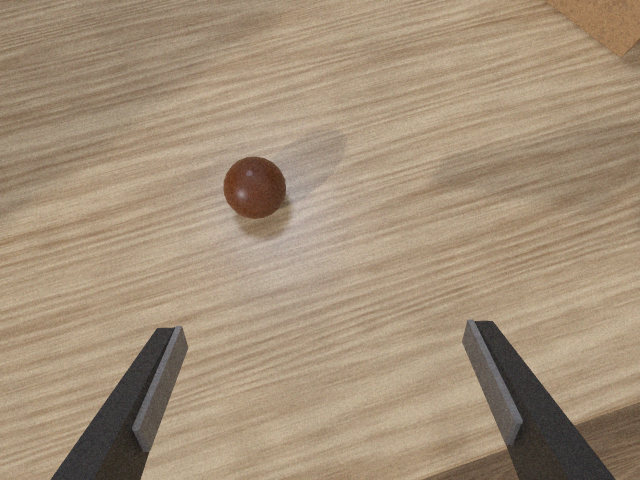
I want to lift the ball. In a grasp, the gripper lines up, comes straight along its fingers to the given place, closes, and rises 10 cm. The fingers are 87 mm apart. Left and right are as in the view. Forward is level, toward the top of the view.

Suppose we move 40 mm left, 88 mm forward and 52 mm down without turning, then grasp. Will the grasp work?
No.

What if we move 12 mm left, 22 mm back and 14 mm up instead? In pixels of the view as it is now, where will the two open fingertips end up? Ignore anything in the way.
(111, 419) and (443, 412)

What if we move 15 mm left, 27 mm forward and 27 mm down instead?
(180, 272) and (396, 268)
